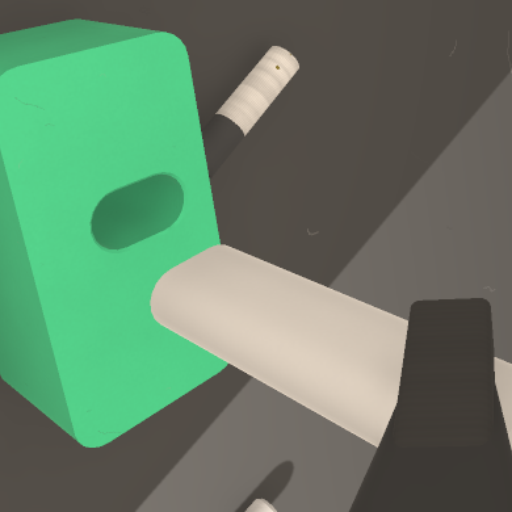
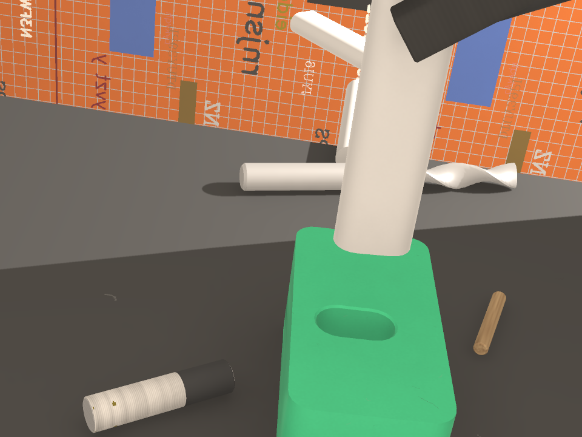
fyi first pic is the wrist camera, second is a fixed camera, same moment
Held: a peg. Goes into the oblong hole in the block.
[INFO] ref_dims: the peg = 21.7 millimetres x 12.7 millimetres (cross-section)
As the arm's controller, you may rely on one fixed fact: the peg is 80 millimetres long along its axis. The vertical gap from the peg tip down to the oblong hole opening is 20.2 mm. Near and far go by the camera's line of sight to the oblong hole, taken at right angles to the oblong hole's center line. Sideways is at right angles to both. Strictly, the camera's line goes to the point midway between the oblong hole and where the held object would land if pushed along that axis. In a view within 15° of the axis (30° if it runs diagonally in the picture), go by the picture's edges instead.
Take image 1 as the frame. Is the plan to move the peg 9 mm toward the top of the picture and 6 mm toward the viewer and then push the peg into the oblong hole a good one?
Not yet. Twist the peg 3° clockwise, as seen from its rear end. Then make that move, and guide it straight in.
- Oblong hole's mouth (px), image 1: [141, 212]
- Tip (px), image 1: [197, 284]
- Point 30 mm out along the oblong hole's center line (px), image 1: [225, 247]
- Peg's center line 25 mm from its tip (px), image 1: [276, 323]
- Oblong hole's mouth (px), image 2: [356, 322]
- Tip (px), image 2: [371, 242]
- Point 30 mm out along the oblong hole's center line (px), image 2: [373, 231]
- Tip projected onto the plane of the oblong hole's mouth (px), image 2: [360, 300]
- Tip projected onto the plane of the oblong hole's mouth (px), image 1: [143, 258]
